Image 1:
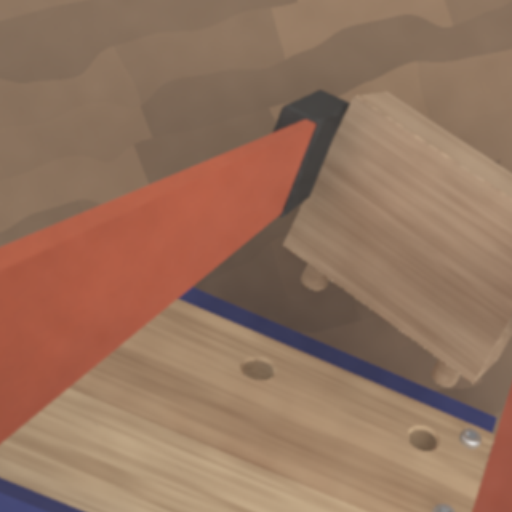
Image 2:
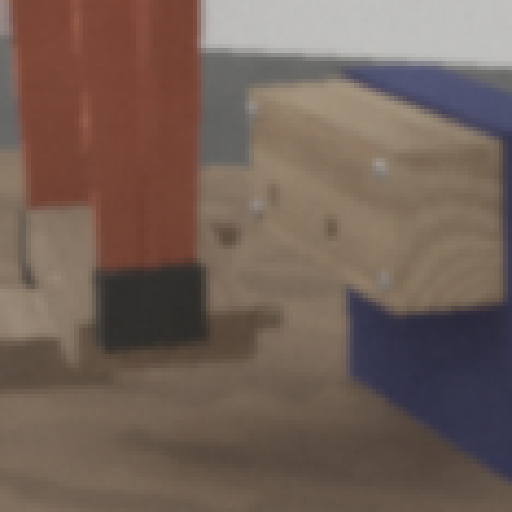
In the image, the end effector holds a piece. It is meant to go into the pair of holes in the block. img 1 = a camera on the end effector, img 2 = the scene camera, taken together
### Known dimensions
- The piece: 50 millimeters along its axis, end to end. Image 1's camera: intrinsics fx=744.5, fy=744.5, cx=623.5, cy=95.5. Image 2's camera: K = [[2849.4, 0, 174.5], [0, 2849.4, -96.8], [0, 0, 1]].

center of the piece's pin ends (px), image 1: (376, 330)
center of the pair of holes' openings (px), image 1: (341, 403)
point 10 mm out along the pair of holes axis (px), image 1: (357, 367)
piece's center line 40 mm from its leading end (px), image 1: (448, 192)
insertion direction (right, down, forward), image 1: [-0.42, 0.88, 0.19]
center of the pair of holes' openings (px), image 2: (301, 213)
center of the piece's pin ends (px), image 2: (257, 272)
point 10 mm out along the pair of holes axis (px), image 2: (261, 216)
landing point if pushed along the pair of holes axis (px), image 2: (304, 267)
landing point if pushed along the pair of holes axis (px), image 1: (359, 369)
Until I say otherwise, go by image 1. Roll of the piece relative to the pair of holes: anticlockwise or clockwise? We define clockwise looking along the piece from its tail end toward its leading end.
clockwise
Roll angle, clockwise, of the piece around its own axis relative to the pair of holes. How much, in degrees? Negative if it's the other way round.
16
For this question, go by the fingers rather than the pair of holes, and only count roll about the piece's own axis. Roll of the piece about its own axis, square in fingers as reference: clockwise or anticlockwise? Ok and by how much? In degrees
clockwise, 16 deg
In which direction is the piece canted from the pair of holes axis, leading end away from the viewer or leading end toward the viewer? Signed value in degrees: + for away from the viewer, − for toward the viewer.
1
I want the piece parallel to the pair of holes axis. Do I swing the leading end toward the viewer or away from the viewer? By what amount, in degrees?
toward, 1 deg
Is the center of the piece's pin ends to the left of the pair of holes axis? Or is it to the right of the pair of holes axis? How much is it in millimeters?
right, 0.5 mm
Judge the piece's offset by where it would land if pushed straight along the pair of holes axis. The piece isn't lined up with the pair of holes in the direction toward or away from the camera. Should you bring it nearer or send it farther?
Nearer
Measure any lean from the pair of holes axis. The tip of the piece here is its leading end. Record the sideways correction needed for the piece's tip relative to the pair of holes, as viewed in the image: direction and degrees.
Right, 3°
